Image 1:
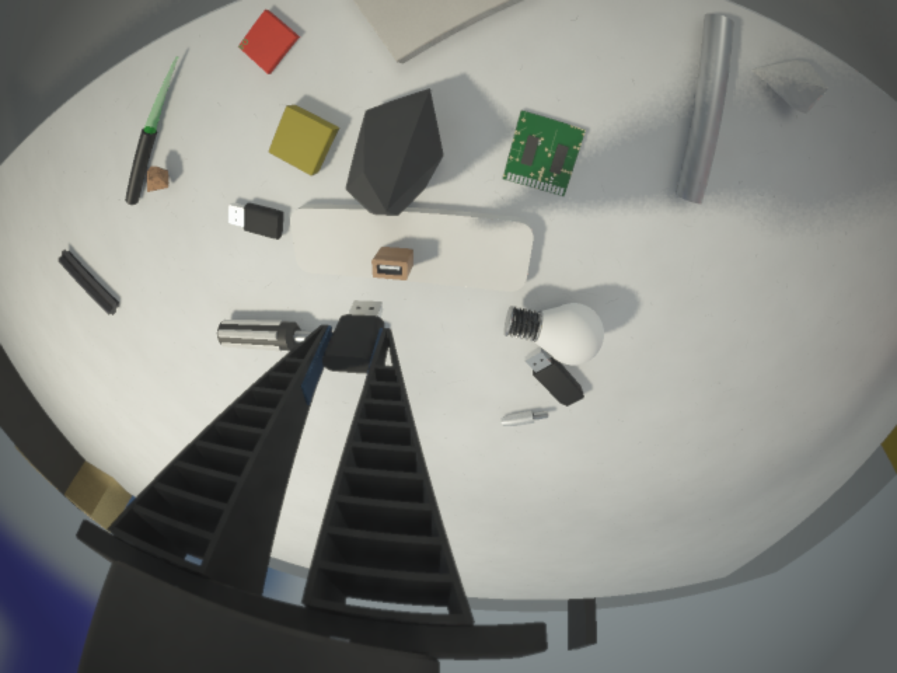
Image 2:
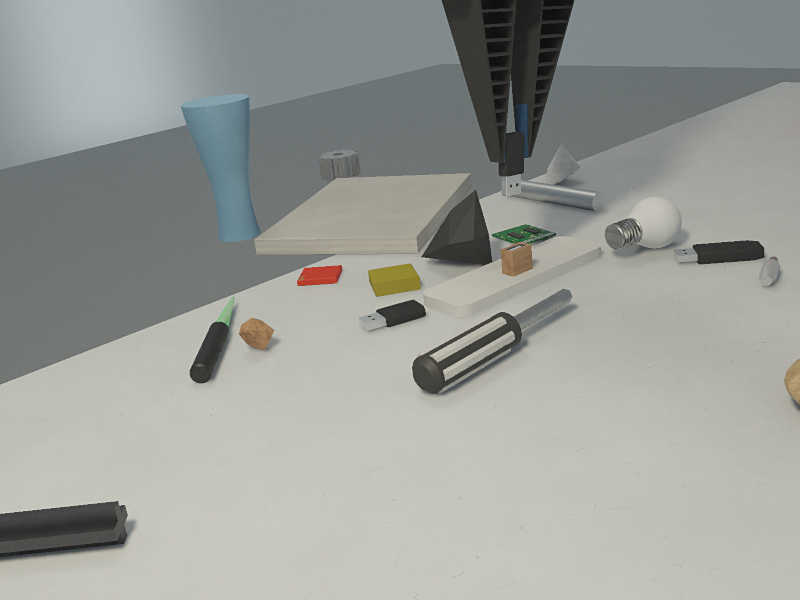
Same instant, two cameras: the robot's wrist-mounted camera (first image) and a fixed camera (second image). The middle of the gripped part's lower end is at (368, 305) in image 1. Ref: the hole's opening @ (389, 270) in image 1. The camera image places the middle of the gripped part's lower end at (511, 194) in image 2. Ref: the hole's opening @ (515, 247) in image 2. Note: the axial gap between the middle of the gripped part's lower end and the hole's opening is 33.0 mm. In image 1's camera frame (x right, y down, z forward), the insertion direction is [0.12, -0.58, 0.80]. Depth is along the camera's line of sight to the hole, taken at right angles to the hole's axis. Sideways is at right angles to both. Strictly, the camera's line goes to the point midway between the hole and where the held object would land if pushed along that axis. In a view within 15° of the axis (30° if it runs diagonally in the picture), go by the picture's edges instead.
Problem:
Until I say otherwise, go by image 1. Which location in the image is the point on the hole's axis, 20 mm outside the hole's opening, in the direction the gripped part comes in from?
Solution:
(377, 291)
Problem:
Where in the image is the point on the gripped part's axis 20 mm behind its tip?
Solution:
(357, 335)
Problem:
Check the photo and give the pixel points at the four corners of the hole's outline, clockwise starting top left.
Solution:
(376, 264), (402, 266), (402, 275), (376, 273)
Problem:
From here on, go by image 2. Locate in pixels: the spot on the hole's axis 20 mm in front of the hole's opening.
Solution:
(513, 215)
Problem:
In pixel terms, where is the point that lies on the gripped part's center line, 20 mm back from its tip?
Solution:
(511, 160)
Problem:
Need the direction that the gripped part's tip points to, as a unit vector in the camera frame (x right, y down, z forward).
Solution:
[0.04, 0.95, 0.31]
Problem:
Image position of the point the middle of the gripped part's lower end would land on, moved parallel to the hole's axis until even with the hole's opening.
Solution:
(514, 246)
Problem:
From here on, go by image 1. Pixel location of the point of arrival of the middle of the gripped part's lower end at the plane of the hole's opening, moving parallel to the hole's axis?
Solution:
(389, 268)
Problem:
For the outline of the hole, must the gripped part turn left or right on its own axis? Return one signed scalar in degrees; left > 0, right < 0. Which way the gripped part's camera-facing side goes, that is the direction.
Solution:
0
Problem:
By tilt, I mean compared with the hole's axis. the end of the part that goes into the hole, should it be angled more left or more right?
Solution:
right
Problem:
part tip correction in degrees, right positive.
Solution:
5
